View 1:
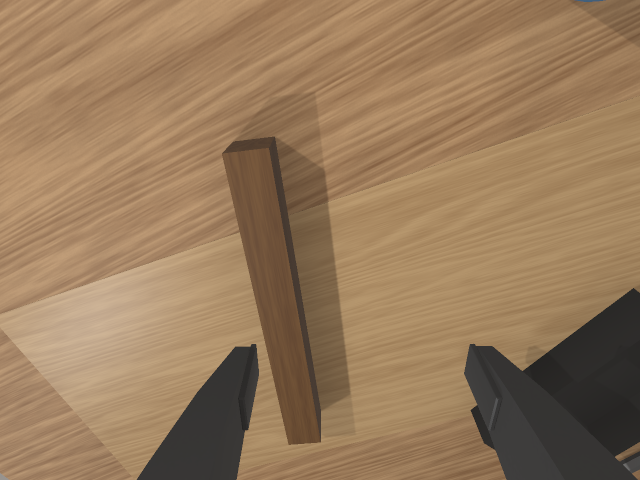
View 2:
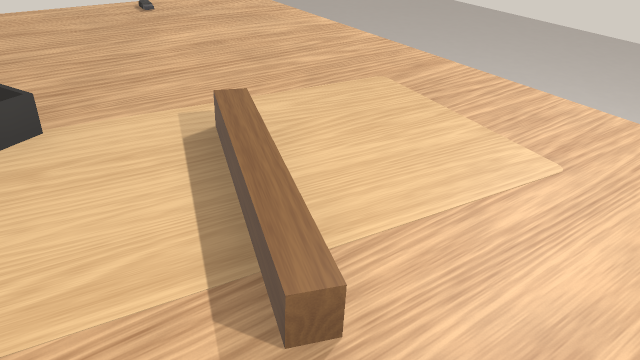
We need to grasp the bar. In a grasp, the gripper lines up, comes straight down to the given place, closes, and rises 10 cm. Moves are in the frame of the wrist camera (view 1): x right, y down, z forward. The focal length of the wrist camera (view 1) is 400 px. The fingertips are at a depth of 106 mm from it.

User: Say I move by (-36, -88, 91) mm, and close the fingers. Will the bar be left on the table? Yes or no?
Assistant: Yes
